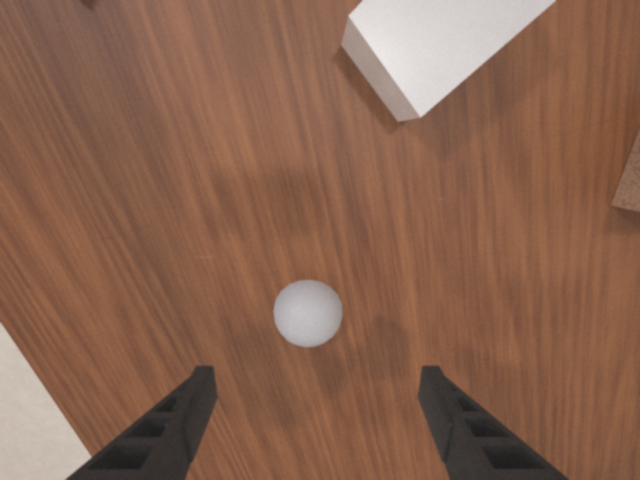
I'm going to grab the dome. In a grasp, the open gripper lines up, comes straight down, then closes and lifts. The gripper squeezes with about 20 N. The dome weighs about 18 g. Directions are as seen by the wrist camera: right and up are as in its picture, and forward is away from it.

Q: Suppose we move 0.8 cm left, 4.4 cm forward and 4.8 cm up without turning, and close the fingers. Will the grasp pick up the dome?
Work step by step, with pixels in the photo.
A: Open fingertips: (227, 271) and (382, 271)
Their height above the table: 1.5 cm
Way in: clear.
Between the pads: nothing. They close 1.1 cm to the side of it.
Answer: No.
